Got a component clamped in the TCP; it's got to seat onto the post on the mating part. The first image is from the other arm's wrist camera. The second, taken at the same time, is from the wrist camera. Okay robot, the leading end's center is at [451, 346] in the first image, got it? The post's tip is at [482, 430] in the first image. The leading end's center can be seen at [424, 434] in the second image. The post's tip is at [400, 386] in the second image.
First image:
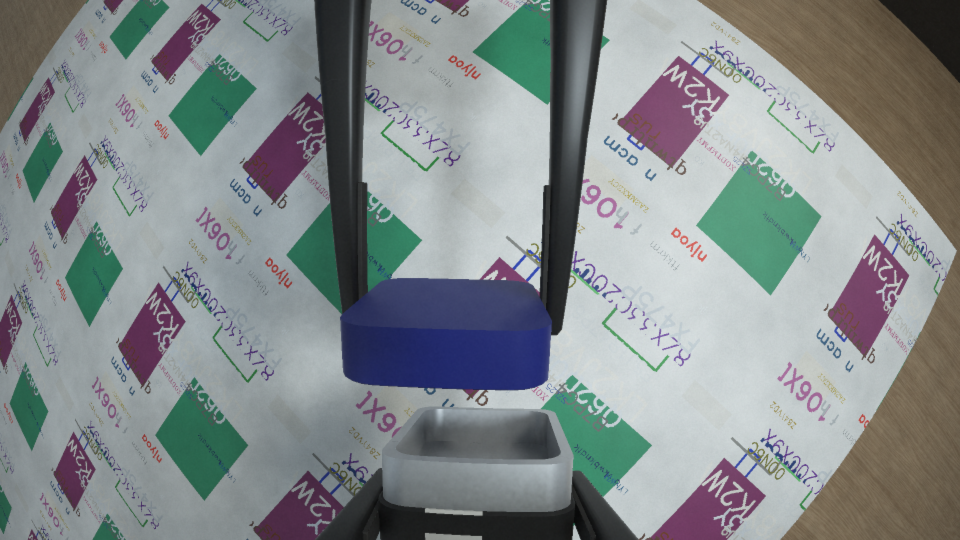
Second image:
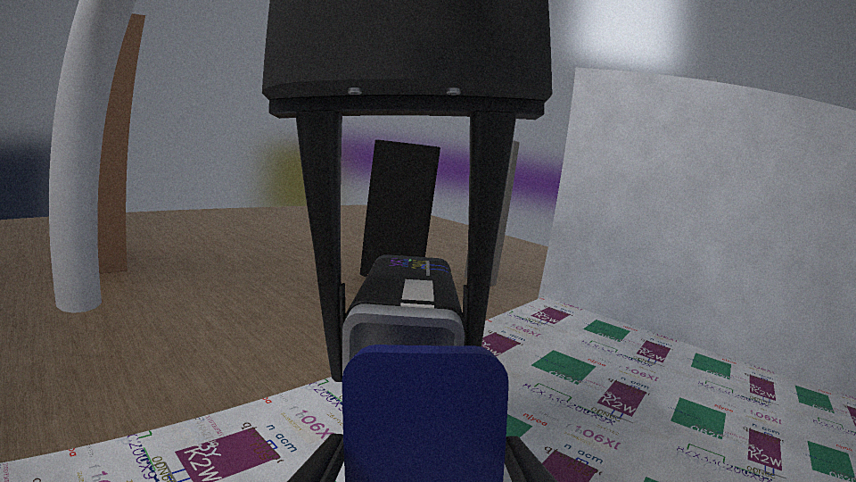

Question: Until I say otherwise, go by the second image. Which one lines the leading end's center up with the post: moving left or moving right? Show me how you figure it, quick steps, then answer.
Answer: Leading end at [424, 434], post at [400, 386]
Gap along the axis ≈ 21.9 mm
Pushed straight on, it lands at [424, 402]
Its miss has a component of 24.9 px right
Scale that way ≈ 2.71 px/mm
Offset = 24.9 / 2.71 = 9.2 mm
=> Left
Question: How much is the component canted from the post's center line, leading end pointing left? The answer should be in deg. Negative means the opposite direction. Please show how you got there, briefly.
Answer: Leading end at [424, 434]
10 mm back along its center line: [424, 446]
If it were straight, that would be at [424, 452]
The difference has a component of 0.6 px left
At about 3.28 px/mm, that's 0.6 / 3.28 = 0.2 mm
Its rear end leans asin(0.2 / 10) = 1° that way, so its leading end points right
=> -1
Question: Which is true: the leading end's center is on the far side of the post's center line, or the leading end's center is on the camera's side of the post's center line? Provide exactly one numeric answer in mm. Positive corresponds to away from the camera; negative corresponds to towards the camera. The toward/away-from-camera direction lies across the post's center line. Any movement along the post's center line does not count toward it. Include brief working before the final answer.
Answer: The second image: leading end at [424, 434], post at [400, 386]
The first image: leading end at [451, 346], post at [482, 430]
Let g be the gap along the axis, d the offset away from the second image's camera, and s the offset to the right in the second image
s ≈ 9.2 mm
In the second image it looks 15.1 mm out along the axis: 0.47 g + 0.88 d - 0.05 s = 15.1
In the first image it looks 22.8 mm out along the axis: 0.97 g + 0.26 d + 0.01 s = 22.8
Solving: g = 21.8 mm, d = 6.0 mm
=> +6.0
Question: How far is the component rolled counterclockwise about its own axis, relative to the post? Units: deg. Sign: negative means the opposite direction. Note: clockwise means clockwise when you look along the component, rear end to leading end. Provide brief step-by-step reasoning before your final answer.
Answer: Across its leading end, its midline runs from [351, 431] to [498, 433]
Matched to the post, that would run from [351, 428] to [497, 437]
So it's rolled about 3° counterclockwise
=> +3
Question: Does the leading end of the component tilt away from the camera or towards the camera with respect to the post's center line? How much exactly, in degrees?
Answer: 13 degrees away
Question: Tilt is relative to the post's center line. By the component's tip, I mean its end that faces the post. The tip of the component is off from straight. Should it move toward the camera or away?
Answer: toward
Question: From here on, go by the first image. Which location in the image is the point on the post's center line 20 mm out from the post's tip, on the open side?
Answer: [483, 356]
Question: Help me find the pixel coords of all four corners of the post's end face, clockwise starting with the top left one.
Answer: [420, 405], [553, 408], [577, 464], [375, 457]
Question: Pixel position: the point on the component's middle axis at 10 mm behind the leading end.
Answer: [451, 311]
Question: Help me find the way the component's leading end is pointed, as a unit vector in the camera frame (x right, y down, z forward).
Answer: [-0.02, 0.99, 0.15]
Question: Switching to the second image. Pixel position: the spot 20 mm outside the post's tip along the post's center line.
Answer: [397, 414]
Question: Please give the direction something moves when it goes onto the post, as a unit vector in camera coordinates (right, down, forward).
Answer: [-0.01, -0.15, 0.99]
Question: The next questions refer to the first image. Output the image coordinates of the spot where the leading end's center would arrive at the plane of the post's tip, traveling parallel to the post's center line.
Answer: [450, 423]
